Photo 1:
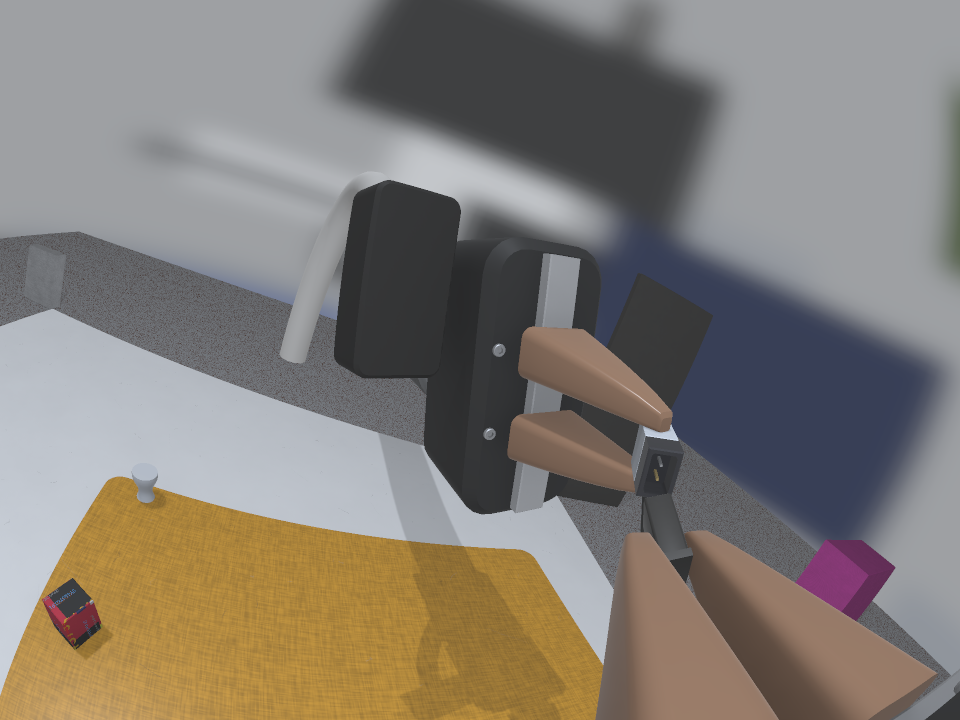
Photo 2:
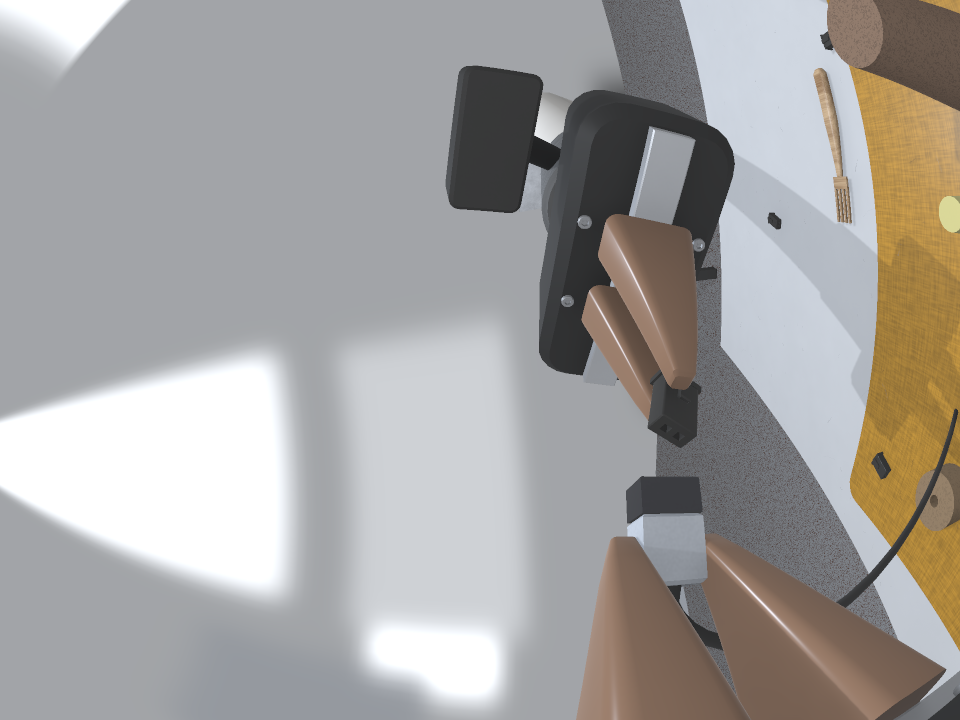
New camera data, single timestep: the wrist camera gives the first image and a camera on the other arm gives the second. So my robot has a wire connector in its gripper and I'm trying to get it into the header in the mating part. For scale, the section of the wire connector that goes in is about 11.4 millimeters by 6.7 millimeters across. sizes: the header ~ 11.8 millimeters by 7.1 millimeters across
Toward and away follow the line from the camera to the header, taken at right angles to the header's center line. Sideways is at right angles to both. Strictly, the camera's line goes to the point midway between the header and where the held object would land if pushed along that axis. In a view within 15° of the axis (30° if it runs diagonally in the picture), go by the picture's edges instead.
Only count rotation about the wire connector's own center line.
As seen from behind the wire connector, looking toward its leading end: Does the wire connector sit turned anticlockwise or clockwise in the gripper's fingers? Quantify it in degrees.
17° anticlockwise
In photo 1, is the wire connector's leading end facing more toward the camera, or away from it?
away
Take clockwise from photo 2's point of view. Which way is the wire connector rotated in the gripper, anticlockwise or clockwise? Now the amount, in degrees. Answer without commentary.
17° clockwise
